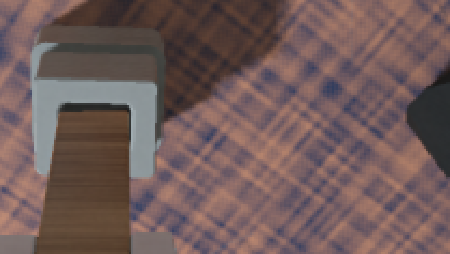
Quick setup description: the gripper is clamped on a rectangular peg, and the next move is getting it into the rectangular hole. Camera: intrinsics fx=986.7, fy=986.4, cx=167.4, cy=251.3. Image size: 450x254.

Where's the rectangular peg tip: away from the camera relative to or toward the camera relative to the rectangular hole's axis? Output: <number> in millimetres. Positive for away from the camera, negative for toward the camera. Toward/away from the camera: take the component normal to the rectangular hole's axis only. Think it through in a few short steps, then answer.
Tip at (94, 134), rectangular hole at (95, 129)
Gap along the axis ≈ 21.6 mm
Pushed straight in, it lands at (97, 96)
Its miss has a component of 33.3 px toward the camera
Scale that way ≈ 4.58 px/mm
Offset = 33.3 / 4.58 = 7.3 mm
Answer: -7.3

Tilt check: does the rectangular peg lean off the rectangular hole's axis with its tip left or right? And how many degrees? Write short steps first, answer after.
Tip at (94, 134)
30 mm back along its center line: (89, 203)
If it were straight, that would be at (89, 203)
The difference has a component of 0.0 px left
At about 6.31 px/mm, that's 0.0 / 6.31 = 0.0 mm
Its rear end leans asin(0.0 / 30) = 0° that way
Answer: 0°

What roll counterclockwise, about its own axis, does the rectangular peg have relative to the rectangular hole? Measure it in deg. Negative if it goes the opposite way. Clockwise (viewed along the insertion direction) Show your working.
Across its tip, its midline runs from (59, 134) to (129, 134)
Matched to the rectangular hole, that would run from (59, 133) to (129, 135)
So it's rolled about 2° counterclockwise
Answer: 2

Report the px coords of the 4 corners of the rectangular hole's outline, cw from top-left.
(59, 103), (132, 105), (130, 154), (60, 152)

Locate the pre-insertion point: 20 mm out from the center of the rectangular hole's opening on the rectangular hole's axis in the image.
(93, 167)

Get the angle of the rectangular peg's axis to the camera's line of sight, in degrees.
21°
